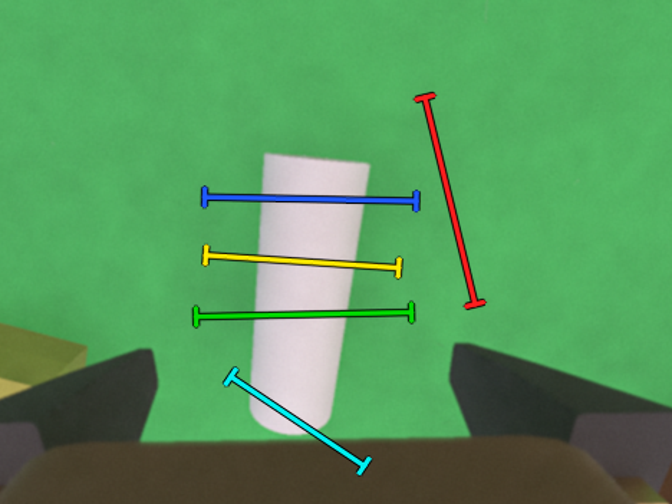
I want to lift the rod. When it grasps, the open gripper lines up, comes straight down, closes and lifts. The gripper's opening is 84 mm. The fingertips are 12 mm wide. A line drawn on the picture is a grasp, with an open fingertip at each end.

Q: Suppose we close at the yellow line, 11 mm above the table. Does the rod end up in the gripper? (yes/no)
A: yes
